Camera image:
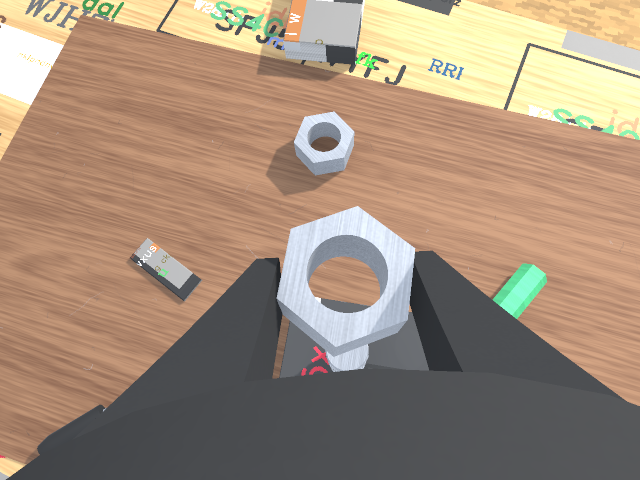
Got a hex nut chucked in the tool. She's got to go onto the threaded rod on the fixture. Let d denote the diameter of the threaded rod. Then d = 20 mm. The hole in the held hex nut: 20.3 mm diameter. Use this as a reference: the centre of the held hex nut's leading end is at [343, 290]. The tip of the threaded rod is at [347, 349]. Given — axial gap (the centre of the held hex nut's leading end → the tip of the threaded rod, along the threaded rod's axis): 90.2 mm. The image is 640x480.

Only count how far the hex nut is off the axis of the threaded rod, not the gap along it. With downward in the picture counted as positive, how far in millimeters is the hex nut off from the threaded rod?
-6.3 mm
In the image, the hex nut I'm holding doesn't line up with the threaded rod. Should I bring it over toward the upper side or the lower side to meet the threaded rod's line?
lower
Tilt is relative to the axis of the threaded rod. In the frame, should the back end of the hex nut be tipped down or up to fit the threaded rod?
down
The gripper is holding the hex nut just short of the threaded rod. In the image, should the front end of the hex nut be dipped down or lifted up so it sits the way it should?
up
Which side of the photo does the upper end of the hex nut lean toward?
The right.
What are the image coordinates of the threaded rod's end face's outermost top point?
[346, 329]
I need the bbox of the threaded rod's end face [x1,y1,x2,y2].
[326, 329, 367, 370]
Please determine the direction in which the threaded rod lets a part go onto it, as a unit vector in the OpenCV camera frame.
[0.05, 0.32, 0.95]
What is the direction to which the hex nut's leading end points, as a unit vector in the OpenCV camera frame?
[0.00, 0.36, 0.93]
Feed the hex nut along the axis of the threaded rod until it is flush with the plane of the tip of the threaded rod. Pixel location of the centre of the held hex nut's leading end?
[344, 335]
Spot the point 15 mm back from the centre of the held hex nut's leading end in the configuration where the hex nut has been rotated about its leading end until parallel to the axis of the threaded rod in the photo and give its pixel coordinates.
[343, 277]
